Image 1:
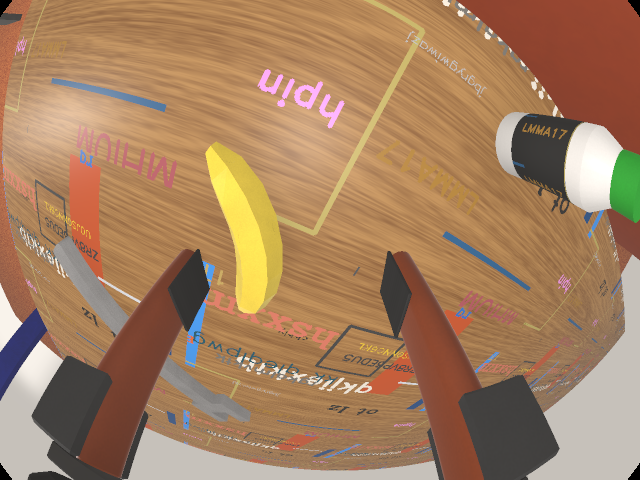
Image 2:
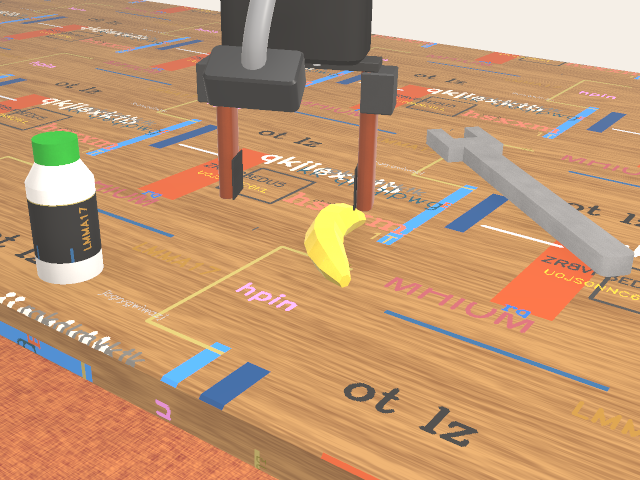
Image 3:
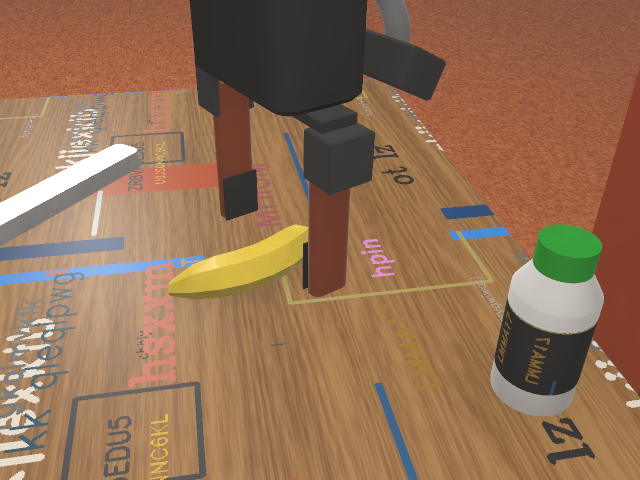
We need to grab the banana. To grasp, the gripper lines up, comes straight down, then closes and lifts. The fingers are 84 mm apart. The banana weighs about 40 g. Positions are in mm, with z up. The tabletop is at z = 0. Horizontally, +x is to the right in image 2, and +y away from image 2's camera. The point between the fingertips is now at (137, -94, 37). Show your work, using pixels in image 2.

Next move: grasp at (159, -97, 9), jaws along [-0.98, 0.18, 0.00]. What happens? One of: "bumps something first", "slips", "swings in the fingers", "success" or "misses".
Open fingertips: (269, 232) and (385, 243)
Their height above the table: 9 mm
Way in: clear.
The fingers overlap it by 15 mm from their tips.
Width at the pads: 28 mm
Once gripped, the pads press on it head-on.
Weight: about 40 g
Center of mass: (331, 236), 5 mm horizontally from the middle of where it's gripped
The pads can hold that.
Answer: success
